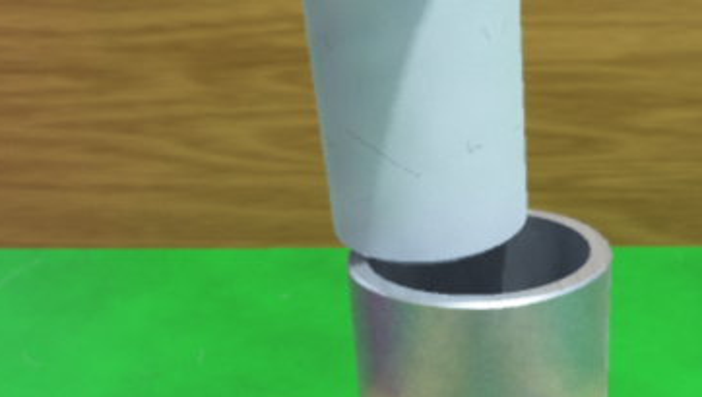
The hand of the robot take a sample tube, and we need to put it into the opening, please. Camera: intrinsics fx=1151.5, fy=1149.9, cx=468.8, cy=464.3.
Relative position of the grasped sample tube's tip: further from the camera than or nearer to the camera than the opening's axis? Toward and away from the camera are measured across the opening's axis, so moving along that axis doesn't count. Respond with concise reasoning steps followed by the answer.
Tip at (431, 225), opening at (478, 250)
Gap along the axis ≈ 1.1 mm
Pushed straight in, it lands at (431, 233)
Its miss has a component of 19.0 px further from the camera
Scale that way ≈ 2.82 px/mm
Offset = 19.0 / 2.82 = 6.7 mm
So: further

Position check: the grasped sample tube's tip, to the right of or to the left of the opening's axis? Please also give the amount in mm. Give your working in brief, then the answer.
Tip at (431, 225), opening at (478, 250)
Gap along the axis ≈ 1.1 mm
Pushed straight in, it lands at (431, 233)
Its miss has a component of 46.1 px to the left
Scale that way ≈ 7.79 px/mm
Offset = 46.1 / 7.79 = 5.9 mm
So: left, 5.9 mm

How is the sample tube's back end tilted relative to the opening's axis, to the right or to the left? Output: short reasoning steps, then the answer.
Tip at (431, 225)
20 mm back along its center line: (417, 71)
If it were straight, that would be at (422, 67)
The difference has a component of 5.3 px to the left
At about 8.29 px/mm, that's 5.3 / 8.29 = 0.6 mm
Its back end leans asin(0.6 / 20) = 2° that way, so its tip points to the right
So: left

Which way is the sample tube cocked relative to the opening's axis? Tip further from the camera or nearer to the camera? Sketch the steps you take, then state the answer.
Tip at (431, 225)
20 mm back along its center line: (417, 71)
If it were straight, that would be at (422, 67)
The difference has a component of 3.0 px nearer to the camera
At about 1.95 px/mm, that's 3.0 / 1.95 = 1.5 mm
Its back end leans asin(1.5 / 20) = 4° that way, so its tip points further from the camera
So: further

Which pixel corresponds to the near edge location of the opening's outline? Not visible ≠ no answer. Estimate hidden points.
(482, 295)

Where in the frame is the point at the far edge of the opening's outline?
(475, 212)

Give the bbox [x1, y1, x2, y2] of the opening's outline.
[366, 212, 590, 295]

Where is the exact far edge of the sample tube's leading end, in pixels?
(430, 191)

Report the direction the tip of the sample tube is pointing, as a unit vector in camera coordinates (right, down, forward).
[0.06, 0.80, 0.59]

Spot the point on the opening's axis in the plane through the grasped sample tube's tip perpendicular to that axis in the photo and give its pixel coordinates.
(478, 242)

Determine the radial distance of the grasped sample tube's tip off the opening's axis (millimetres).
9.0 mm
